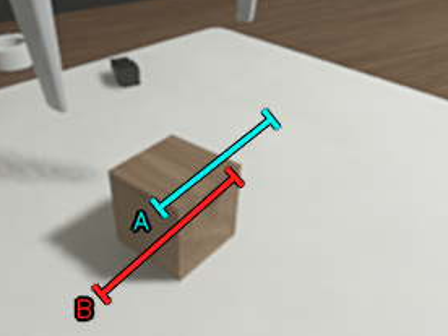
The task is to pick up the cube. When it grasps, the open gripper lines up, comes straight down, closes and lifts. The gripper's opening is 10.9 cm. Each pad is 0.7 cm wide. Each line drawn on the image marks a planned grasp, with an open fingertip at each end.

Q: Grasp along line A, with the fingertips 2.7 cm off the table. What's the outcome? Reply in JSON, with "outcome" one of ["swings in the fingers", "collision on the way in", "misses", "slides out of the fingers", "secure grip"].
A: {"outcome": "collision on the way in"}
